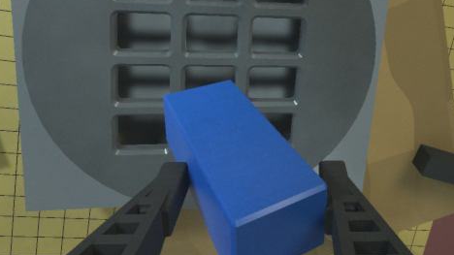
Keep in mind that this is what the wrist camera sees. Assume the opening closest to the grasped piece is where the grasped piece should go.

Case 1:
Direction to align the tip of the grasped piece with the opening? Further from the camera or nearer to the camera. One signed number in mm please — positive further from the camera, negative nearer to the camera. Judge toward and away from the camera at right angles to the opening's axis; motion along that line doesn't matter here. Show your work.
Tip at (199, 108), opening at (212, 36)
Gap along the axis ≈ 78.4 mm
Pushed straight in, it lands at (206, 42)
Its miss has a component of 6.6 px further from the camera
Scale that way ≈ 1.67 px/mm
Offset = 6.6 / 1.67 = 4.0 mm
Answer: -4.0

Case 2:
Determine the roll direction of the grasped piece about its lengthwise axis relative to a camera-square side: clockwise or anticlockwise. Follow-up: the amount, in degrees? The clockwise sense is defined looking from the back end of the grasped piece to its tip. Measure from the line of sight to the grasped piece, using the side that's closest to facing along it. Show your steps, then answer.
Across its tip, its midline runs from (166, 117) to (229, 100)
Square to the camera, that would run from (171, 128) to (226, 89)
So it's rolled about 25° clockwise
Answer: clockwise, 25°

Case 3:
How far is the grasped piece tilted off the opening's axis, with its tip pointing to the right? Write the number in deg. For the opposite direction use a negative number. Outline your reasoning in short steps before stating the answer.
Tip at (199, 108)
50 mm back along its center line: (254, 193)
If it were straight, that would be at (189, 201)
The difference has a component of 65.7 px to the right
At about 3.77 px/mm, that's 65.7 / 3.77 = 17.4 mm
Its back end leans asin(17.4 / 50) = 20° that way, so its tip points to the left
Answer: -20

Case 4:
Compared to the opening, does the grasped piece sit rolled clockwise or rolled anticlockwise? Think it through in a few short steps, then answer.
Across its tip, its midline runs from (166, 117) to (229, 100)
Matched to the opening, that would run from (166, 114) to (229, 103)
So it's rolled about 5° anticlockwise
Answer: anticlockwise
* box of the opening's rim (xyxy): [184, 15, 239, 55]
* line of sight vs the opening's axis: 18°
